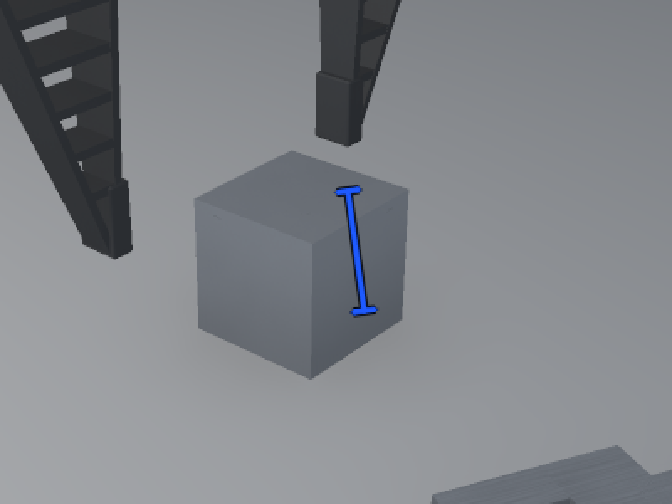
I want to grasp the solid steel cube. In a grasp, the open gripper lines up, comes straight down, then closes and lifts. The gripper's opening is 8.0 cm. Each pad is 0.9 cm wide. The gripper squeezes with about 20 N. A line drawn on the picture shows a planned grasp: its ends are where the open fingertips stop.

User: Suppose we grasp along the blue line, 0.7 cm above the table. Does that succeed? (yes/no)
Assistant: no
